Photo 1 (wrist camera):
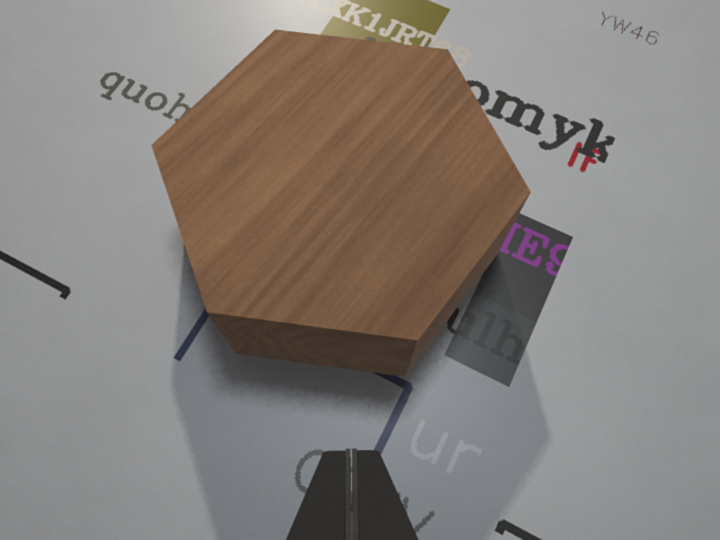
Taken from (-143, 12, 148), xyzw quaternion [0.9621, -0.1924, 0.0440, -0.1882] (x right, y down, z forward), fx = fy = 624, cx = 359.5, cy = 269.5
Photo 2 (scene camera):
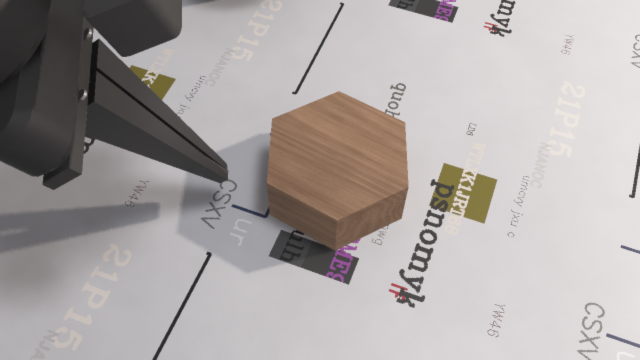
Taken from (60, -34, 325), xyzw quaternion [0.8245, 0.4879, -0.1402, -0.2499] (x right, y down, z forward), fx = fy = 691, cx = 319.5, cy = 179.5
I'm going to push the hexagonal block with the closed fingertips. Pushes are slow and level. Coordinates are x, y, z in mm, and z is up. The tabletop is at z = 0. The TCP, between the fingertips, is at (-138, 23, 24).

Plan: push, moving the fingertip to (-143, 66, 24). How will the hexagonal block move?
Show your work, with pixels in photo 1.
The push goes from (351, 459) to (253, 277).
In photo 1, it goes mostly up.
The center of mass is at (340, 203). Projected to the push's height, it's at (339, 186).
The push's line passes left of the center of mass.
Pushing up, left of the center of mass, turns it clockwise.
Answer: It slides, and turns clockwise by about 15° (seen from above).
